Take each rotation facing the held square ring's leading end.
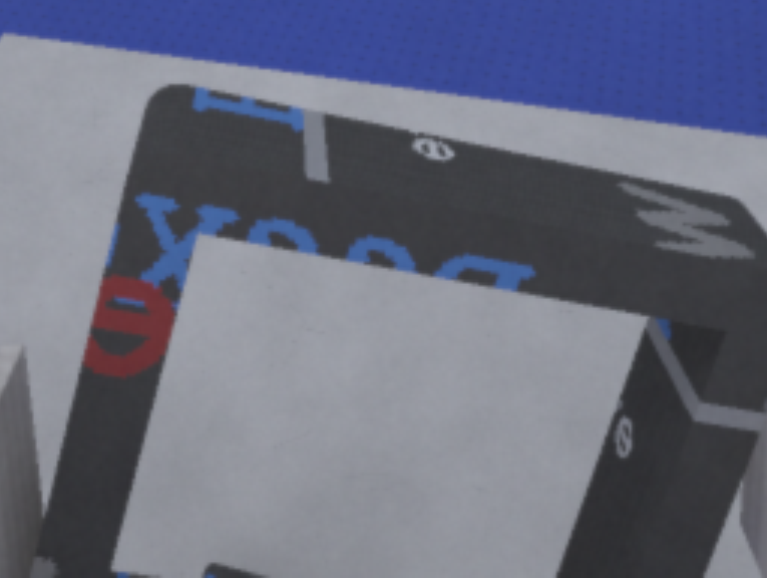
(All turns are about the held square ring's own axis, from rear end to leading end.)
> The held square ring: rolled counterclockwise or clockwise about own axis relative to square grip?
Counterclockwise

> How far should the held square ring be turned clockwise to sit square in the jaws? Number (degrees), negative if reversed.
+17
